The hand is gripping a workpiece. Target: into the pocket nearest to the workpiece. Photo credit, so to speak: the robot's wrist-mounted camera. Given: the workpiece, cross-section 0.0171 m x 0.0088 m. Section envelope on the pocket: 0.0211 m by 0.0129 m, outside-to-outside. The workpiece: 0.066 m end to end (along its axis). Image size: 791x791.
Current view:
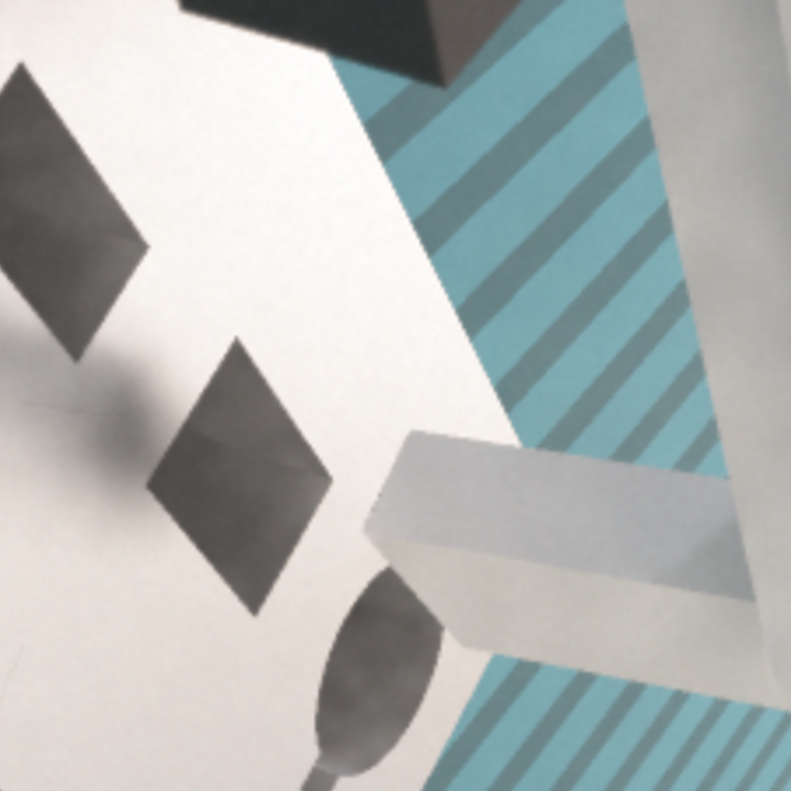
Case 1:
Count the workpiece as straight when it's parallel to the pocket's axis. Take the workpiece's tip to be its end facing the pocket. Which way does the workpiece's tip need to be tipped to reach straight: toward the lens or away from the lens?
Toward the lens, by 7.8°.
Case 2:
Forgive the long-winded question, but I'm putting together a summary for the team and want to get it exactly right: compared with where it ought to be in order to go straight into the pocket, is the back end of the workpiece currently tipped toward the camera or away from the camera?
Toward
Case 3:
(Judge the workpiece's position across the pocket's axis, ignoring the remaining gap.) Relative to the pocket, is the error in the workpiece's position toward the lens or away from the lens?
Away from the lens
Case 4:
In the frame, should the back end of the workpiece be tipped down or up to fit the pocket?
down
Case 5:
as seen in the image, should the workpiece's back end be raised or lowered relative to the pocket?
it should be lowered.
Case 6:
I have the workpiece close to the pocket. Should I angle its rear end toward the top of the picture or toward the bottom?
Bottom
